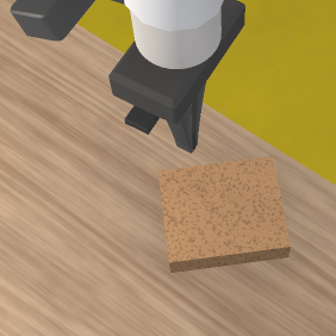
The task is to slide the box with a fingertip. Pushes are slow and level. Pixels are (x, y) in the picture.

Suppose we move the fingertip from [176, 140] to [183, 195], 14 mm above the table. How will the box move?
It slides, and turns counterclockwise by about 20° (seen from above).
